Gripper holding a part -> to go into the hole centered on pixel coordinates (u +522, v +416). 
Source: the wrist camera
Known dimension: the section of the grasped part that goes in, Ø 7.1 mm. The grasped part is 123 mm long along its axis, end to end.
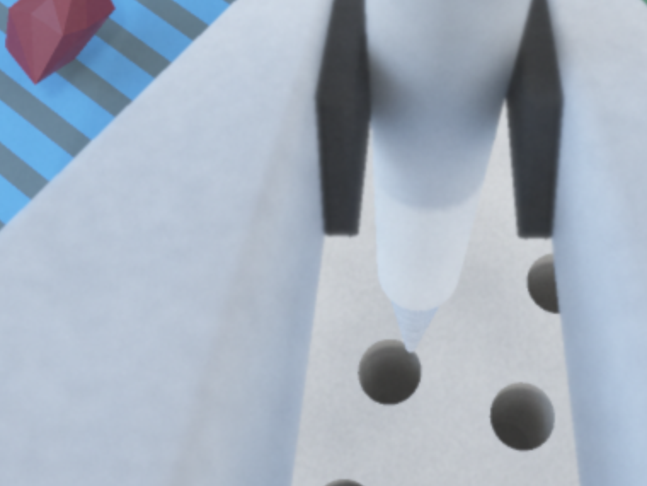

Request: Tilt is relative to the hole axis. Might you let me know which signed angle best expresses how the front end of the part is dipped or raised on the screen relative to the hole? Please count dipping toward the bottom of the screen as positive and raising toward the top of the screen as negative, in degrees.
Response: -2°

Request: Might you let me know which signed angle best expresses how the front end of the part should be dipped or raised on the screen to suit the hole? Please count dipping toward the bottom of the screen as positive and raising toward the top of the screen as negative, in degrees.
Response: +2°

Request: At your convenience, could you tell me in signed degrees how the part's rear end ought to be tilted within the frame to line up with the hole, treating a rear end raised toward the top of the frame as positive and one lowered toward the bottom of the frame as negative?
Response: +2°

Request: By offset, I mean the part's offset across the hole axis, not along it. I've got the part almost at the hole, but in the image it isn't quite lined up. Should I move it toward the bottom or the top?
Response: bottom

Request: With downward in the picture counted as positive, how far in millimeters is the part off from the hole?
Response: -7.3 mm

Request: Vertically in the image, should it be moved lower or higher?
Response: Lower

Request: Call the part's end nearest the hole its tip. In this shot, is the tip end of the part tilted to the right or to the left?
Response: It's tilted to the left.

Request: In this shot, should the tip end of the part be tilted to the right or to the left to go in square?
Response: It should be tilted to the right.

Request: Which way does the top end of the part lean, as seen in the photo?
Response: Right

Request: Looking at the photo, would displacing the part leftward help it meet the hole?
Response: No

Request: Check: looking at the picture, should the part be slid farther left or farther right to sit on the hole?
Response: Farther right
